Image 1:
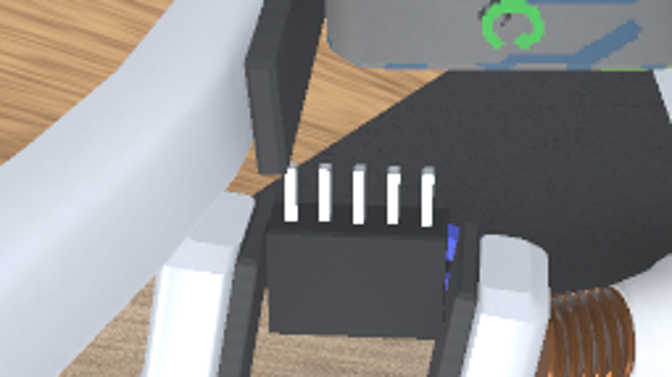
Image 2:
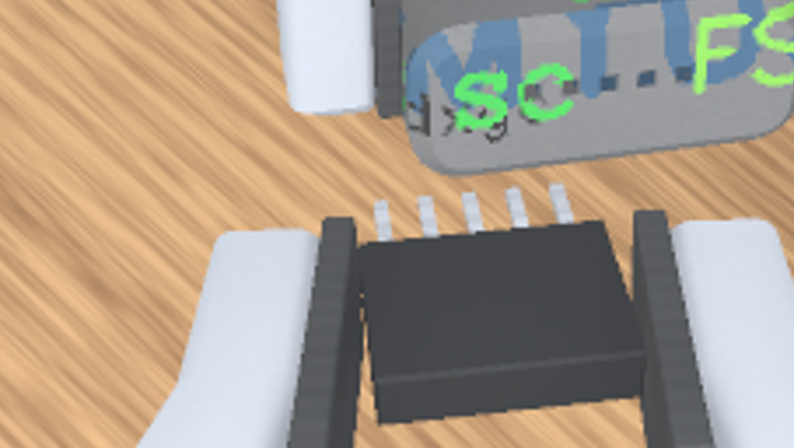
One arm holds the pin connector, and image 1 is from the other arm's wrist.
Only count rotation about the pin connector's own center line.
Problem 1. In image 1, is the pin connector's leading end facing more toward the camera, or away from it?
toward
